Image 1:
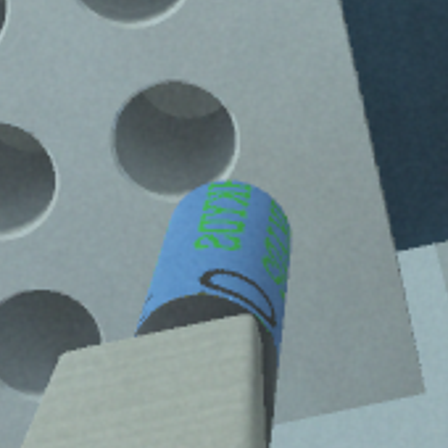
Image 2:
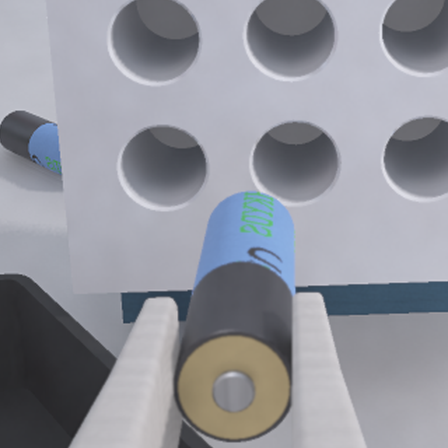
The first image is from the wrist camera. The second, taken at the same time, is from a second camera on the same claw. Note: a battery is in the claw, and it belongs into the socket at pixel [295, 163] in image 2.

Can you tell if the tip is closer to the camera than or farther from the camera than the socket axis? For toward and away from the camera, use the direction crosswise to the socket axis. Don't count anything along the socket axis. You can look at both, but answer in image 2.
farther
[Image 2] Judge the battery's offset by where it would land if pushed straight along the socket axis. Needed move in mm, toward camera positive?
6.2 mm
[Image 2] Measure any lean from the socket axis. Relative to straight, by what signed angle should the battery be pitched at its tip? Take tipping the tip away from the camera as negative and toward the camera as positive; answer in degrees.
+3°
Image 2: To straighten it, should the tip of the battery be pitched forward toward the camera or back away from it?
The tip should be pitched forward toward the camera.
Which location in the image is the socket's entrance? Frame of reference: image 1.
(175, 141)
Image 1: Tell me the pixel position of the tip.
(229, 237)
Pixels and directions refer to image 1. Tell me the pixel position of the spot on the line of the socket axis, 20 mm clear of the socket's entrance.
(164, 202)
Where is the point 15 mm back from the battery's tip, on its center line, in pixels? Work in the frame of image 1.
(217, 295)
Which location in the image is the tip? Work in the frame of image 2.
(250, 232)
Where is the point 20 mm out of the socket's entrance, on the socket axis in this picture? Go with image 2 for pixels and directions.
(295, 209)
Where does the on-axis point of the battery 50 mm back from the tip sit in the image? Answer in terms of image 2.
(234, 388)
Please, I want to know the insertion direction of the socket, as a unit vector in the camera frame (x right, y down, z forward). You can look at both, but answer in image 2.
[-0.02, -0.25, 0.97]
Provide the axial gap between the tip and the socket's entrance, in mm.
15.7 mm
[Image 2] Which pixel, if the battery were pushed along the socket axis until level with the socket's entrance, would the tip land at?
(254, 195)
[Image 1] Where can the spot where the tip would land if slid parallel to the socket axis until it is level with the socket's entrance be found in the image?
(232, 186)
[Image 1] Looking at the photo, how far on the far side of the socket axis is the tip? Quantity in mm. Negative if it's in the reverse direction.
5.1
